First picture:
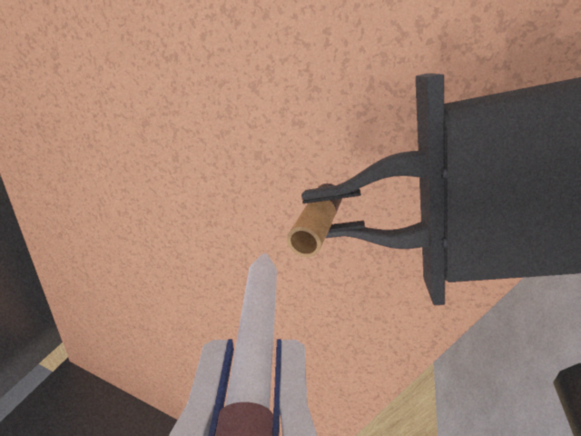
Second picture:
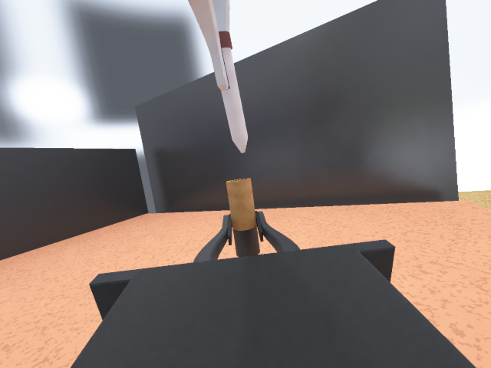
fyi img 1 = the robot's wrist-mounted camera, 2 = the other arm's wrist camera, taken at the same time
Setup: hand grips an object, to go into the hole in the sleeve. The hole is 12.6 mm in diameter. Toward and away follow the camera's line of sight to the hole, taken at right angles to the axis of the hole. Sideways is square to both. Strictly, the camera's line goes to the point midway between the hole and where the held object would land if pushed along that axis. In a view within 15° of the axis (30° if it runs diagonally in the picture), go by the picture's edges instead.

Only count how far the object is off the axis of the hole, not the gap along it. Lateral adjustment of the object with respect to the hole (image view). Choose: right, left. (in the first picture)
Right
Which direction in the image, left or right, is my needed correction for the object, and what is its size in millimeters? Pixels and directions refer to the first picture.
Right, 11.3 mm
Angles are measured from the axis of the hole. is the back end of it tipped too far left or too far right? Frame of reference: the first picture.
right
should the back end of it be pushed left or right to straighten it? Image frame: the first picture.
left
